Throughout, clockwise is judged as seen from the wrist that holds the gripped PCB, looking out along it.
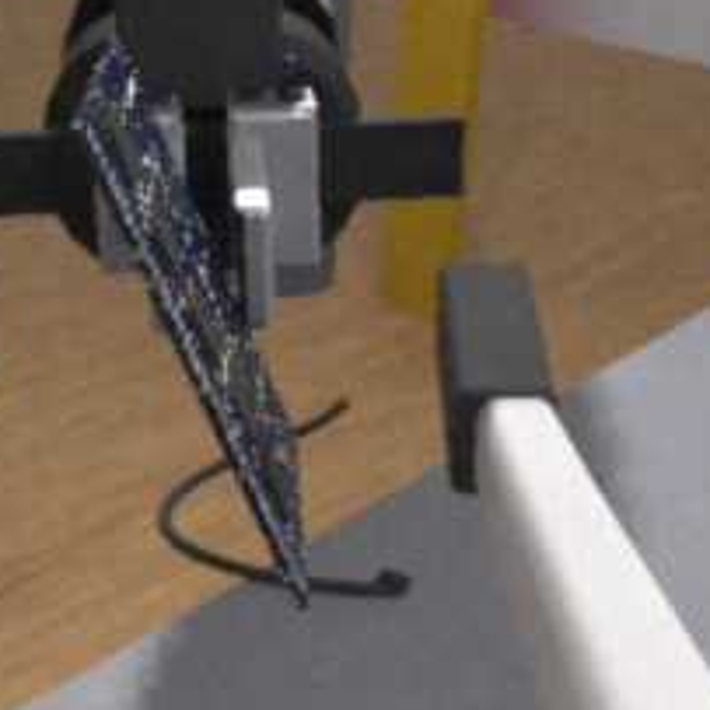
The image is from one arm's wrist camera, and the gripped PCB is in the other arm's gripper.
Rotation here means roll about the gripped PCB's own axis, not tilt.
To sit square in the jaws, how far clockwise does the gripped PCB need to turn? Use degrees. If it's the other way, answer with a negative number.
-20

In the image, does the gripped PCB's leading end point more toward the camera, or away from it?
toward
